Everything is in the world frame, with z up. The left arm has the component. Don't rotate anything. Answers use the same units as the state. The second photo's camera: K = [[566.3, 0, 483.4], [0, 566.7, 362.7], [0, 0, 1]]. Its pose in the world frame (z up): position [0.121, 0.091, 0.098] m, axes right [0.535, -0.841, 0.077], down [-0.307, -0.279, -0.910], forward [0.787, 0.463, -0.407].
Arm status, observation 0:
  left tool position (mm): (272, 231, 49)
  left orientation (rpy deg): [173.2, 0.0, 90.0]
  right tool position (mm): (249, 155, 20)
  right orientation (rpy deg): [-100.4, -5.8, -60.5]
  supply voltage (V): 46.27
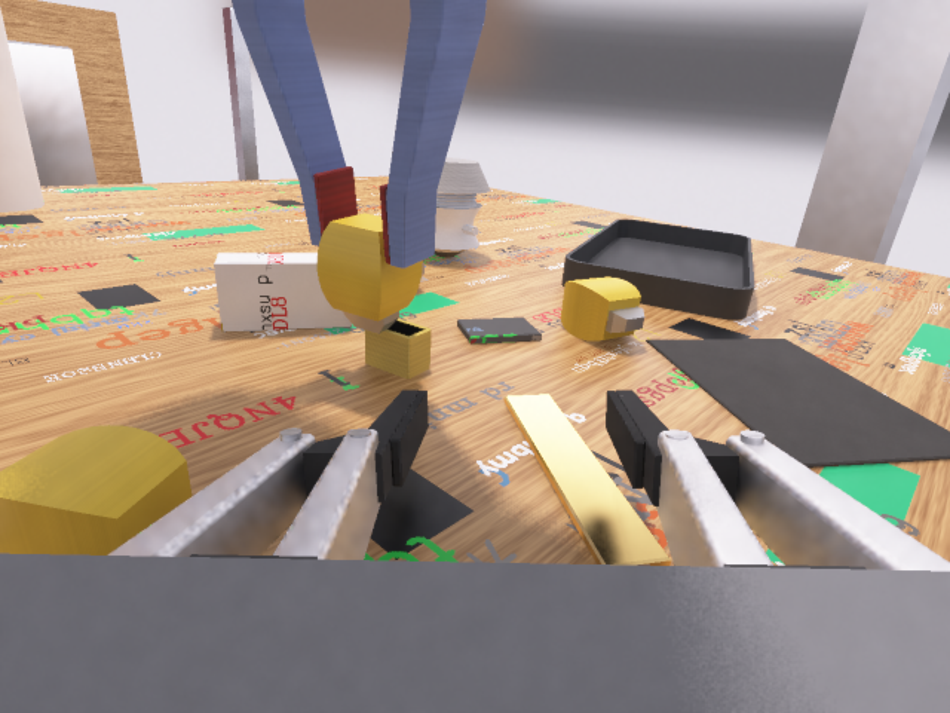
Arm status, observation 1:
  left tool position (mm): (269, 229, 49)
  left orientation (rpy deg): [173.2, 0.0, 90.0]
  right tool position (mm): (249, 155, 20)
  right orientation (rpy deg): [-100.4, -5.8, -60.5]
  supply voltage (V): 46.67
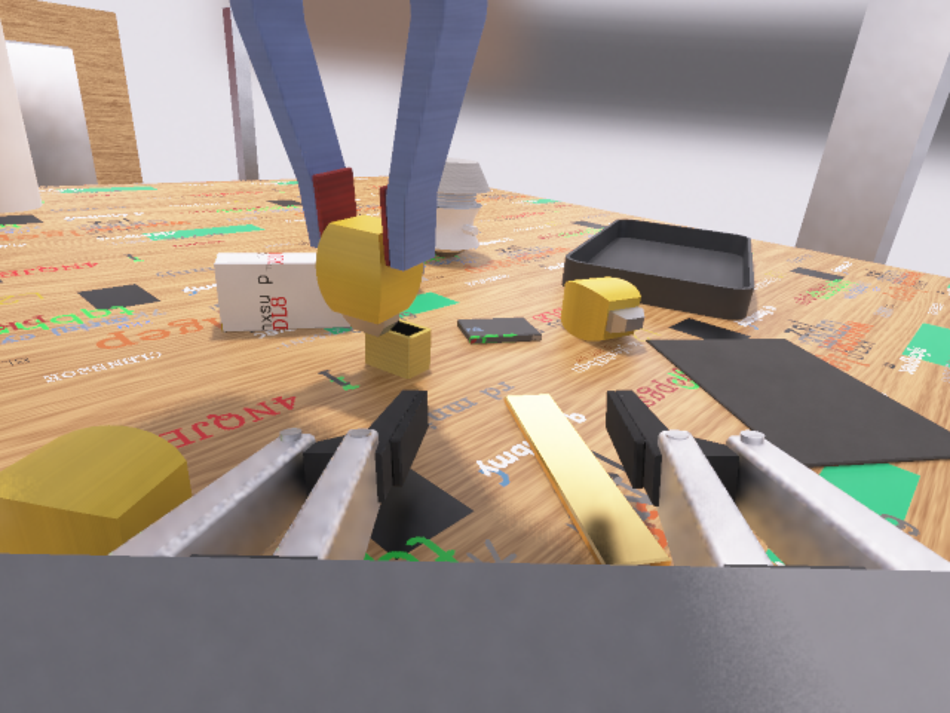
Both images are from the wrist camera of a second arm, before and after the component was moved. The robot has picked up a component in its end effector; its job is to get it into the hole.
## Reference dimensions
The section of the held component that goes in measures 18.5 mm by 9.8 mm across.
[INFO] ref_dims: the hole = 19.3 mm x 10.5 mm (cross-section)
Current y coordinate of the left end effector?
229 mm

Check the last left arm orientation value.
[173.2, 0.0, 90.0]
